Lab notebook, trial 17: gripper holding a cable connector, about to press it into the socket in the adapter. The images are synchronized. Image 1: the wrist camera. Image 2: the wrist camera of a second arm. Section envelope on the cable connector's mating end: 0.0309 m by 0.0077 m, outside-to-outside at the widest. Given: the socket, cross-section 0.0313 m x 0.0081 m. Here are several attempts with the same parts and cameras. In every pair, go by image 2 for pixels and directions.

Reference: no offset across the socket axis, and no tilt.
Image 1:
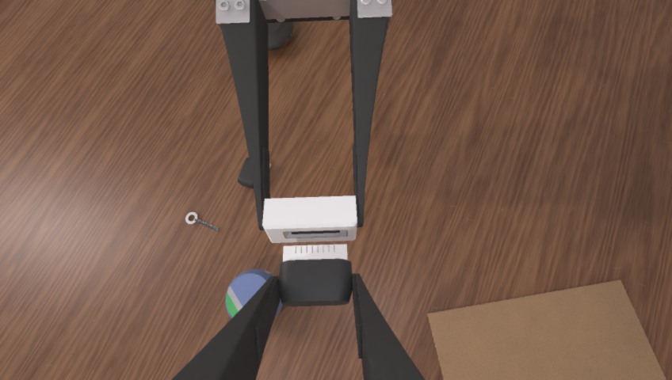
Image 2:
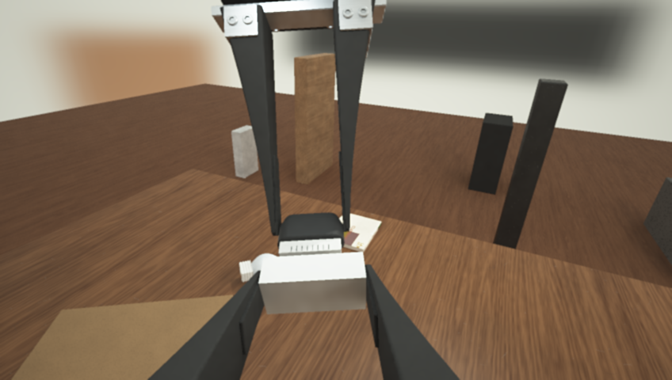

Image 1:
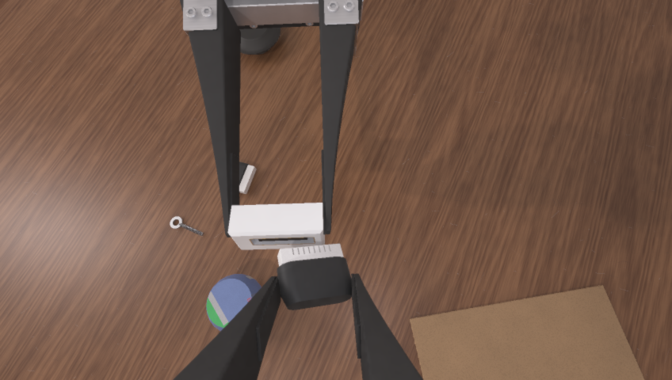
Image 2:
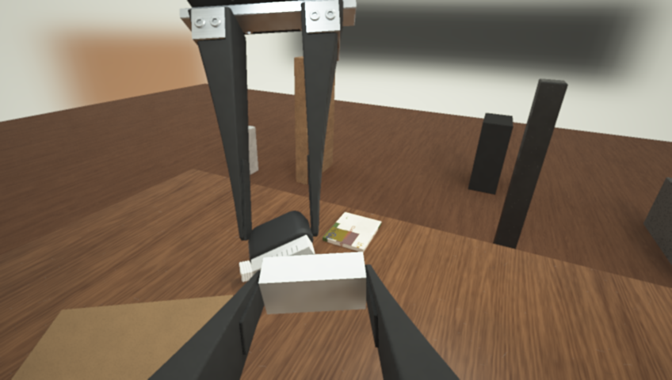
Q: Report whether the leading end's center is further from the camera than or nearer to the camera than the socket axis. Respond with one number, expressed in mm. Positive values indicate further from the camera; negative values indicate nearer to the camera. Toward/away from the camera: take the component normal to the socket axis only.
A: 3.1
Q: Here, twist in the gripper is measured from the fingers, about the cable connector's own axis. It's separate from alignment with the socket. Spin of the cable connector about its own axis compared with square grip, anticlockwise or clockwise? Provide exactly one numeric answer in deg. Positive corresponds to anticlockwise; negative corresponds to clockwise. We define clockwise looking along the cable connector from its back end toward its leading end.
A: -18
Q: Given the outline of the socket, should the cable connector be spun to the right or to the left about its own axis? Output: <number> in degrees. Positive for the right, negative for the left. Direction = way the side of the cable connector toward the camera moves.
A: 18
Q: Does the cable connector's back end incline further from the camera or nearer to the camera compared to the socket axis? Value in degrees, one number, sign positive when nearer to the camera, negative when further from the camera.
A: 2
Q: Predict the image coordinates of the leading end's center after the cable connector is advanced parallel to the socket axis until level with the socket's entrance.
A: (283, 270)
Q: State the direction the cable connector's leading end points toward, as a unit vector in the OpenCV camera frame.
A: [0.24, 0.61, -0.75]

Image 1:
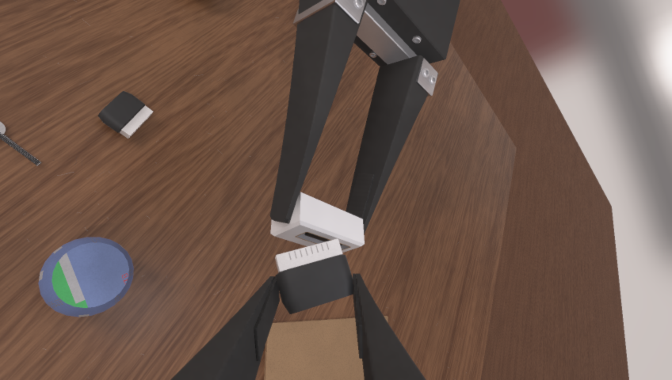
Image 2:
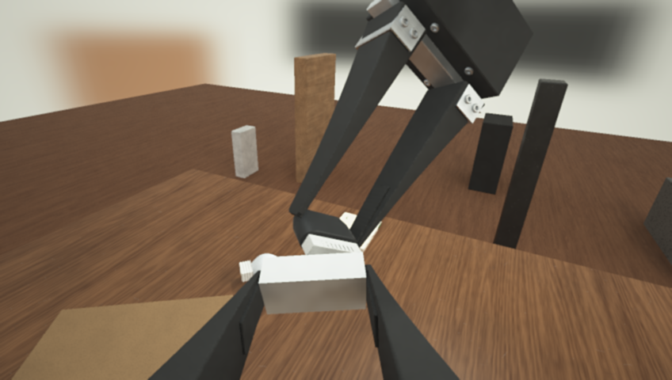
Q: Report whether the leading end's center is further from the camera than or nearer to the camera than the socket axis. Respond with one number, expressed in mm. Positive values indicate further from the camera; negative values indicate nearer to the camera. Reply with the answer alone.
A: -1.5
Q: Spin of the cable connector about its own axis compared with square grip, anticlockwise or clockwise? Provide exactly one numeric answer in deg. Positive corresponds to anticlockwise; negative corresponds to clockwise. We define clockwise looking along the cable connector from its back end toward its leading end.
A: -14
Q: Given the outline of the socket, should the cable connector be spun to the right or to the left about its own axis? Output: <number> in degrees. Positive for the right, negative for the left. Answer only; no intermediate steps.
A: -35
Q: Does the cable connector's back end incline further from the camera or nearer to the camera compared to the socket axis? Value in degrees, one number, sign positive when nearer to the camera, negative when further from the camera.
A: 1
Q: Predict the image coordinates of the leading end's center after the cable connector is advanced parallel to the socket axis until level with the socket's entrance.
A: (336, 265)
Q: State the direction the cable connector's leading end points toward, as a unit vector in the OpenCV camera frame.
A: [0.36, 0.55, -0.75]

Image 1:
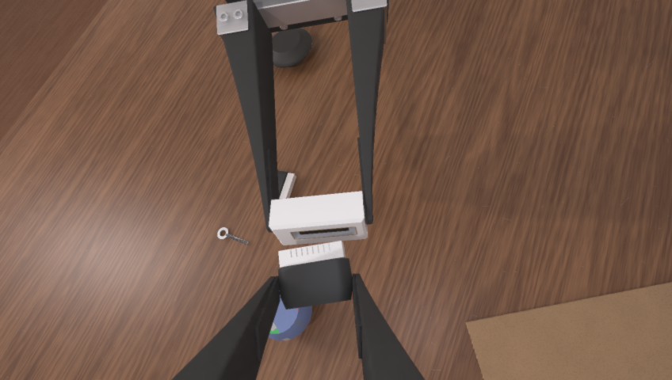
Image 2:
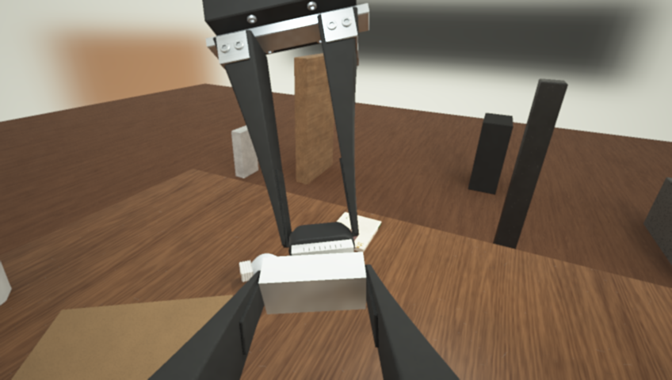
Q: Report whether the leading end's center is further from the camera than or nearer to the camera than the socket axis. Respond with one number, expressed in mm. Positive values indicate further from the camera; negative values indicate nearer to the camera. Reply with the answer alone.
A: -0.5
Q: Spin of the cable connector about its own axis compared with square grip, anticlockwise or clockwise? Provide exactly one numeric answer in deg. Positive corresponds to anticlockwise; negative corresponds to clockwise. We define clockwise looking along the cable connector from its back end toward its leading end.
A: 7
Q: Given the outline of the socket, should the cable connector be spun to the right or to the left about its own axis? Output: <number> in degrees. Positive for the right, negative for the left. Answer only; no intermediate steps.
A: 0
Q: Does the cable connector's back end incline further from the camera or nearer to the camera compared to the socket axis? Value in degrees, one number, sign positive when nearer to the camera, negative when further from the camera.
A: -16
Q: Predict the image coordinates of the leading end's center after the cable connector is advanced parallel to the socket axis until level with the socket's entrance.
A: (323, 266)
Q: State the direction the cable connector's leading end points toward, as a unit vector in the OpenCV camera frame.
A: [0.10, 0.32, -0.94]

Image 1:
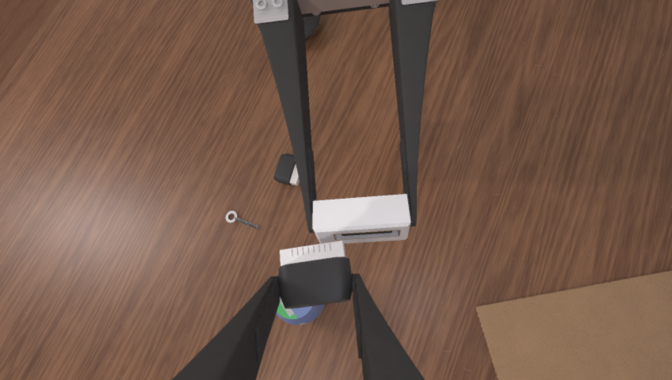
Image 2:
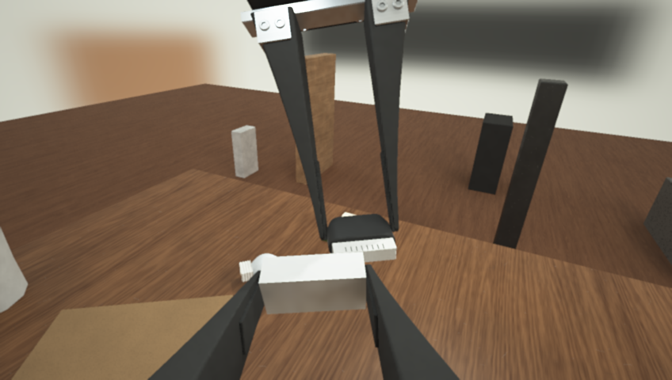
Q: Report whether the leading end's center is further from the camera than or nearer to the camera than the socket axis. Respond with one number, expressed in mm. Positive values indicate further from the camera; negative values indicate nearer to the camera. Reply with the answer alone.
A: -0.7
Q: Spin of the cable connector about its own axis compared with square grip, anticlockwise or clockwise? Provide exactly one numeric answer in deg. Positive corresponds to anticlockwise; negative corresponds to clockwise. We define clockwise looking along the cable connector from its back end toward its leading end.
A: 7
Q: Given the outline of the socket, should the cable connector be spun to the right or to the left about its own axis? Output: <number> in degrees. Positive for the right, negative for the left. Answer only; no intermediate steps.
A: -2
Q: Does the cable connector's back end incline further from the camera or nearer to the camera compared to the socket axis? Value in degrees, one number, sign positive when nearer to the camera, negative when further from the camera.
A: -4
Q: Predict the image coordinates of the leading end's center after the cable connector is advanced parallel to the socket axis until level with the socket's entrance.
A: (366, 263)
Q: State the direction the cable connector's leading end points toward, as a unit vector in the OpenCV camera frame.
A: [0.10, 0.52, -0.85]

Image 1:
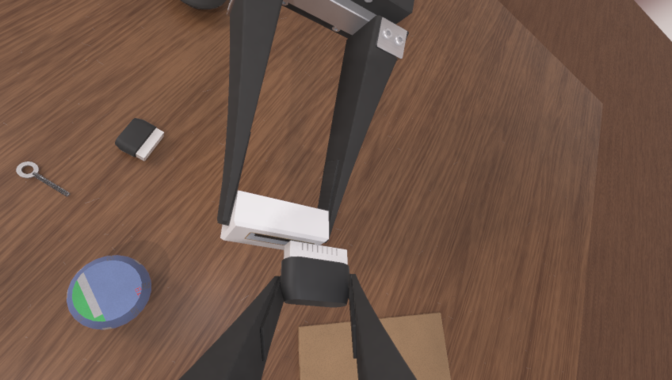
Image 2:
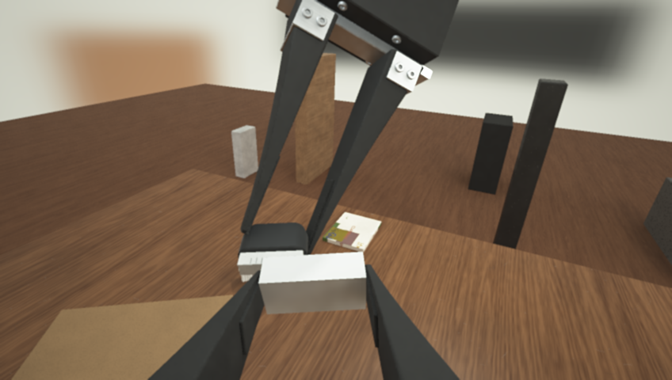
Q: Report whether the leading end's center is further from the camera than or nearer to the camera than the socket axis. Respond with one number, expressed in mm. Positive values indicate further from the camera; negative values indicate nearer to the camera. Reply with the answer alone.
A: 3.2
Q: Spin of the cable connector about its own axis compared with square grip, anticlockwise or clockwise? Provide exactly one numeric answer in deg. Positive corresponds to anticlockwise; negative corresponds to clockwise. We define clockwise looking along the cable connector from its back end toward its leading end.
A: -31
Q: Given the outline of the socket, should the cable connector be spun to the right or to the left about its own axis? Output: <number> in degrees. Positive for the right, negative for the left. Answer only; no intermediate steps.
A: -1
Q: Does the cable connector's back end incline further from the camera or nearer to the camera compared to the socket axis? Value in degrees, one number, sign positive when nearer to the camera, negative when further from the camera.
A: 0
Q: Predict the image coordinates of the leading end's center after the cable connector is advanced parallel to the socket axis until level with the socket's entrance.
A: (270, 269)
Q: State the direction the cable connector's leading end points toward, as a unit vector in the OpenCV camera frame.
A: [0.03, 0.58, -0.82]
